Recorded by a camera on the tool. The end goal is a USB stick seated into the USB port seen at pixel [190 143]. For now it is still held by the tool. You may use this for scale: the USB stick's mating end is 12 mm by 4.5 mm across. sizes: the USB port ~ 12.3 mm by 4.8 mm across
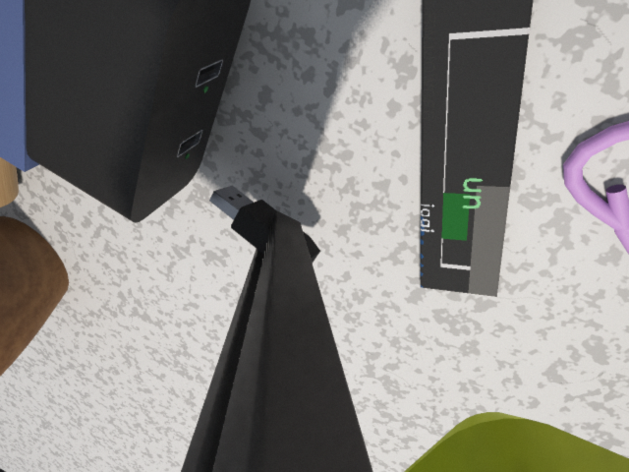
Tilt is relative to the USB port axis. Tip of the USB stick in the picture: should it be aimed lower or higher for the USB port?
lower
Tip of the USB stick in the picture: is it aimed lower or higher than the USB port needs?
higher
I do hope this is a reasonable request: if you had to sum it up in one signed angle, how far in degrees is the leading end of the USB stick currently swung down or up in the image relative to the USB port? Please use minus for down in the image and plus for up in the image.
+6°
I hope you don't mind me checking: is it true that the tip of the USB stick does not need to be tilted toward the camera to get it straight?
No
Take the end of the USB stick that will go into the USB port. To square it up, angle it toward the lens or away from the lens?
Toward the lens
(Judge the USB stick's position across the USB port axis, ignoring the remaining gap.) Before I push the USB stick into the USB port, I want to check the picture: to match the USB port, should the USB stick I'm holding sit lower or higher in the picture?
higher
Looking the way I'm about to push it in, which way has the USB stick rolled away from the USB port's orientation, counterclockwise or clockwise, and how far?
Clockwise, 13°.
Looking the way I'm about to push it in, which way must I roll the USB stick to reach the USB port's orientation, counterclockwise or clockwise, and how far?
Counterclockwise, 13°.
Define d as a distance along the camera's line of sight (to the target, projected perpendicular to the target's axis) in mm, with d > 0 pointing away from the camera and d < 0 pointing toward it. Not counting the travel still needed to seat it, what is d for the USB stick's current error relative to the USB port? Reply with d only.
16.6
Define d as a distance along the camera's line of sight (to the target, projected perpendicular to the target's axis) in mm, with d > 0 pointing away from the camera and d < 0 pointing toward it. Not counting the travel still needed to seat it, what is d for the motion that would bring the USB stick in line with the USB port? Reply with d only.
-16.6
